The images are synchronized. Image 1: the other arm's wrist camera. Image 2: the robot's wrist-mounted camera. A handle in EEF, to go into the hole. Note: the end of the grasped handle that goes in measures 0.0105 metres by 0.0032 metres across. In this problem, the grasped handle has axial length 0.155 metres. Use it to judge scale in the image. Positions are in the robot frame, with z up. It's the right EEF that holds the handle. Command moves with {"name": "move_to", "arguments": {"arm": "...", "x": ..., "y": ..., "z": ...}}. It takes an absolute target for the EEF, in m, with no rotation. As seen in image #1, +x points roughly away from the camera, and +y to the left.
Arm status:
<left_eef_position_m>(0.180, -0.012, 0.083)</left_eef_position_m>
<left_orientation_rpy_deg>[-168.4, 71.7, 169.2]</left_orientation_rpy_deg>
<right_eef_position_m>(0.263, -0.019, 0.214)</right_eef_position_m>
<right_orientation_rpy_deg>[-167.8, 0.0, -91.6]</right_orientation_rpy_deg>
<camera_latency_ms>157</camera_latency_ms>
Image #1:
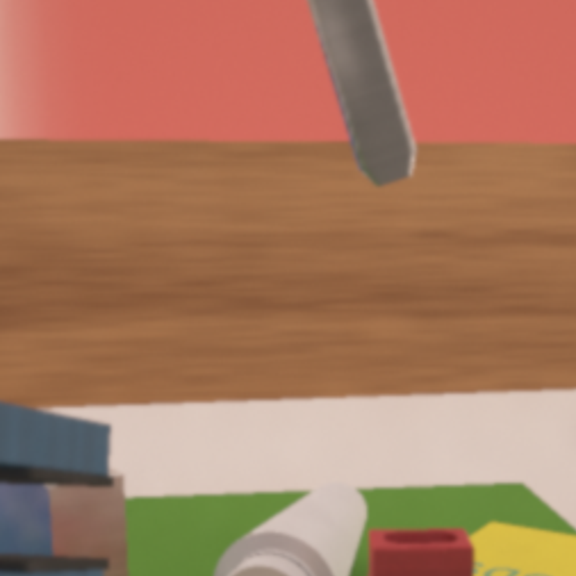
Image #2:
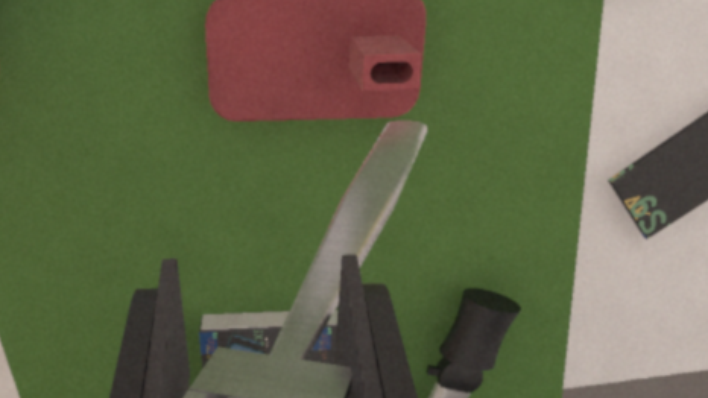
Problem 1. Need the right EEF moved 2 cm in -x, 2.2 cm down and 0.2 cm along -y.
{"name": "move_to", "arguments": {"arm": "right", "x": 0.243, "y": -0.021, "z": 0.192}}
